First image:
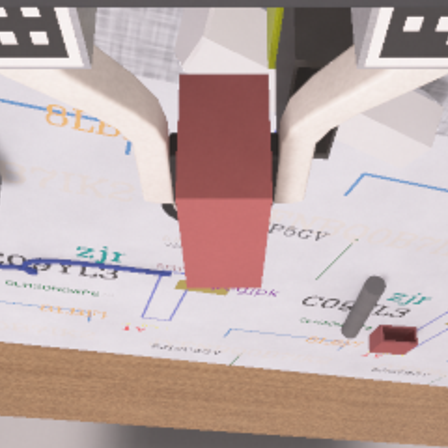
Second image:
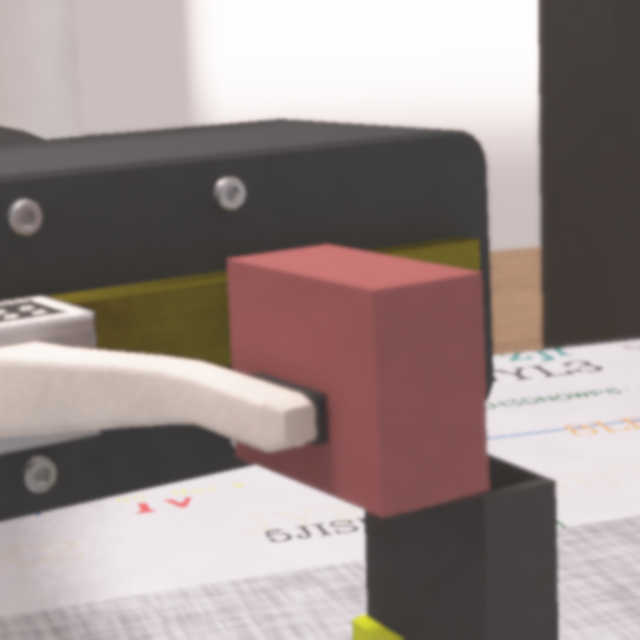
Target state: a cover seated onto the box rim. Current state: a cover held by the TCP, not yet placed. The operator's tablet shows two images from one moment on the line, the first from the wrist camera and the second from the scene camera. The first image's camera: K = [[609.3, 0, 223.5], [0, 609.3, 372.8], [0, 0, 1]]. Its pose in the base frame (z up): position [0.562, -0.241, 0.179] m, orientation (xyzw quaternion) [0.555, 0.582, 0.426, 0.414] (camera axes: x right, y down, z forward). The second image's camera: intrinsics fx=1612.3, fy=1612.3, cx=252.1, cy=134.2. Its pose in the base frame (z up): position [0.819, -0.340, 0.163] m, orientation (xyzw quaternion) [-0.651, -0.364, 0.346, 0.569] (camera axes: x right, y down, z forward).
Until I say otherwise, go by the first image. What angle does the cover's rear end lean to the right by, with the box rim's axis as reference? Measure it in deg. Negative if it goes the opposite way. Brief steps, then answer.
Leading end at (223, 134)
20 mm back along its center line: (223, 223)
If it were straight, that would be at (222, 225)
The difference has a component of 1.3 px to the right
At about 5.43 px/mm, that's 1.3 / 5.43 = 0.2 mm
Its rear end leans asin(0.2 / 20) = 1° that way, so its leading end points to the left
Final answer: 1

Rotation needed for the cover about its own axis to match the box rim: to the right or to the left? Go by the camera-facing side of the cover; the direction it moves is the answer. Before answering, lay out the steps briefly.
Across its leading end, its midline runs from (184, 134) to (263, 134)
Matched to the box rim, that would run from (184, 133) to (263, 135)
So it's rolled about 2° to the left
Final answer: Right

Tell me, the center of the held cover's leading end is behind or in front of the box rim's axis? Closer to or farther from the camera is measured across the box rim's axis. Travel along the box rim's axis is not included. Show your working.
The first image: leading end at (223, 134), box rim at (313, 115)
The second image: leading end at (356, 474), box rim at (454, 461)
Let g be the gap along the axis, d the offset away from the first image's camera, and s the offset to the right in the first image
s ≈ -17.2 mm
In the first image it looks 1.8 mm out along the axis: 0.77 g + 0.64 d + 0.06 s = 1.8
In the second image it looks -1.5 mm out along the axis: 0.95 g - 0.23 d + 0.21 s = -1.5
Solving: g = 2.6 mm, d = 1.4 mm
Final answer: Behind

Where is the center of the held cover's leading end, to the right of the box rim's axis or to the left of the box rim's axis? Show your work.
Leading end at (223, 134), box rim at (313, 115)
Gap along the axis ≈ 2.5 mm
Pushed straight on, it lands at (224, 123)
Its miss has a component of 89.6 px to the left
Scale that way ≈ 5.2 px/mm
Offset = 89.6 / 5.2 = 17.2 mm
Final answer: Left

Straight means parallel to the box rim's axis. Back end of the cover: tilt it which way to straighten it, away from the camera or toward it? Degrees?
Away from the camera, 2°

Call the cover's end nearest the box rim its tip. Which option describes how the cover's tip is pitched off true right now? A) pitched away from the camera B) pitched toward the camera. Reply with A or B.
A
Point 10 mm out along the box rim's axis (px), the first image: (315, 159)
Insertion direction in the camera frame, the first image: [0.01, -0.96, 0.29]
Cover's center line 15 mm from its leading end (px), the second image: (351, 351)
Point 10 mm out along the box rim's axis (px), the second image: (453, 384)
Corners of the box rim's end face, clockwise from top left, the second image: (361, 443), (428, 429), (556, 480), (484, 498)
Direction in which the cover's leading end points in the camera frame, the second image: [0.05, 1.00, 0.08]
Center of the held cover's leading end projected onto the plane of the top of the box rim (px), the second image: (357, 494)
